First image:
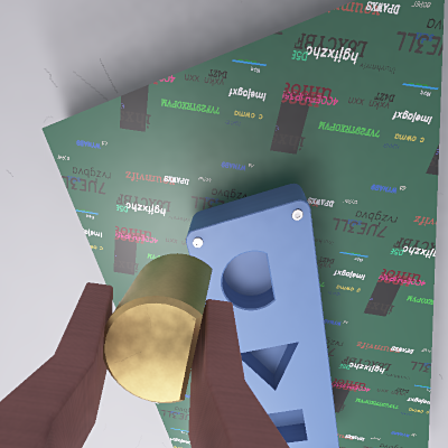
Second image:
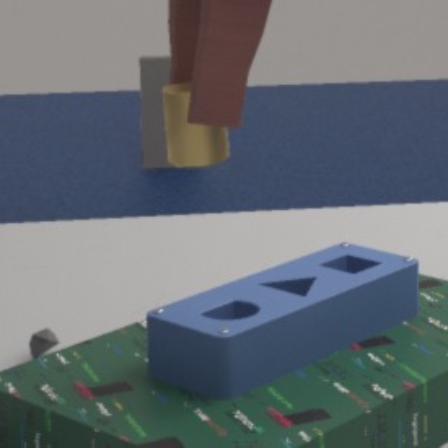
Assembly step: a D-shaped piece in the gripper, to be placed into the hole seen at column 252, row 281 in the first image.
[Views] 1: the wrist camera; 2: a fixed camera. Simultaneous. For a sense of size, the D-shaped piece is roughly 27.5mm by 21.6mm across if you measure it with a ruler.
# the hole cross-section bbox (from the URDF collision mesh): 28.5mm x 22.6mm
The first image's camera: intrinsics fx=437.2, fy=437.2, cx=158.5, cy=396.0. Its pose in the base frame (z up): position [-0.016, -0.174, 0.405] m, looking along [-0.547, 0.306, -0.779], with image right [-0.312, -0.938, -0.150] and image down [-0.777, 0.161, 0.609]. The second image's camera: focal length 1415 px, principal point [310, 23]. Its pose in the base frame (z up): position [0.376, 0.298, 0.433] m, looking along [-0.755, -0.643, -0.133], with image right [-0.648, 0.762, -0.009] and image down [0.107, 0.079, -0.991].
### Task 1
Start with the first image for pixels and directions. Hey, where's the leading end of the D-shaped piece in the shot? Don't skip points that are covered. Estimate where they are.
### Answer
[178, 300]
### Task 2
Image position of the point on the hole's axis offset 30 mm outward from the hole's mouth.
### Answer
[253, 310]
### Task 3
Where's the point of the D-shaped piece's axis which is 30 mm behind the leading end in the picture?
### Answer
[161, 346]
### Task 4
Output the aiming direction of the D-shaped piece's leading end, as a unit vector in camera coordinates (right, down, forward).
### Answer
[0.17, -0.55, 0.82]
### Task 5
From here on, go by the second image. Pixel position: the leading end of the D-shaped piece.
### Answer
[199, 160]
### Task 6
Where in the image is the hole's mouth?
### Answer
[229, 309]
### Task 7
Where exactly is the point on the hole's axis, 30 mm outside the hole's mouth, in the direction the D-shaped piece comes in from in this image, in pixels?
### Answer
[228, 249]
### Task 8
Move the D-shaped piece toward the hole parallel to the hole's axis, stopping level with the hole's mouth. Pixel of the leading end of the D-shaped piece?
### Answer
[202, 336]
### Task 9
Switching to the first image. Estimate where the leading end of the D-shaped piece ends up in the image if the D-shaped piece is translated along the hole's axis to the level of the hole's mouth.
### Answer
[200, 217]
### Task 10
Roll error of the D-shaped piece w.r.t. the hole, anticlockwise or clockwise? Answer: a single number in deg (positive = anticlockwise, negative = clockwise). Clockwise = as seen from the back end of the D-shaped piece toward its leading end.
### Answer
-26
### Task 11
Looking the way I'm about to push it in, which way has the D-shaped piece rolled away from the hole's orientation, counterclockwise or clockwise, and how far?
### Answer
Clockwise, 26°.
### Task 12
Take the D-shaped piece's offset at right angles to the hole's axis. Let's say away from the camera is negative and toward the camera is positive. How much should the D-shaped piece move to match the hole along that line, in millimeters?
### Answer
-28.3 mm
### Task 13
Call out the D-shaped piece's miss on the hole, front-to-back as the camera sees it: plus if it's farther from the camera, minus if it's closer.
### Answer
-28.3 mm
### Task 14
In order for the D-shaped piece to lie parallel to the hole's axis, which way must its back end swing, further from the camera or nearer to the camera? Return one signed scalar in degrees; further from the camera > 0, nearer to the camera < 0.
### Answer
4
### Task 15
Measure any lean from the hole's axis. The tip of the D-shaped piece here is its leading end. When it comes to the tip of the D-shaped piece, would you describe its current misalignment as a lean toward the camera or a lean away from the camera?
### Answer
Away
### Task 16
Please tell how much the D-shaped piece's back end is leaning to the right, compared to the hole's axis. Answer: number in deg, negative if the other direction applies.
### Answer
-1
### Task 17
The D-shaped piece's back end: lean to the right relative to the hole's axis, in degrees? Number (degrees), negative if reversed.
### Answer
-1
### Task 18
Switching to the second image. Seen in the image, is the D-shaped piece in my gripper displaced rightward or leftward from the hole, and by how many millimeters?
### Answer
Leftward, 12.9 mm
